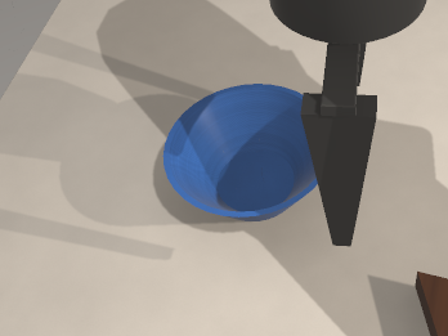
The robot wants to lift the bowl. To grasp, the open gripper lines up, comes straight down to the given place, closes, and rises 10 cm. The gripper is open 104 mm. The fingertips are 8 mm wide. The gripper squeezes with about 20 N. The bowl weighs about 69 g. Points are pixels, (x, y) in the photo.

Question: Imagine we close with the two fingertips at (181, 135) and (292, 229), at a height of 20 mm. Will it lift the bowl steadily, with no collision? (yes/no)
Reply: yes
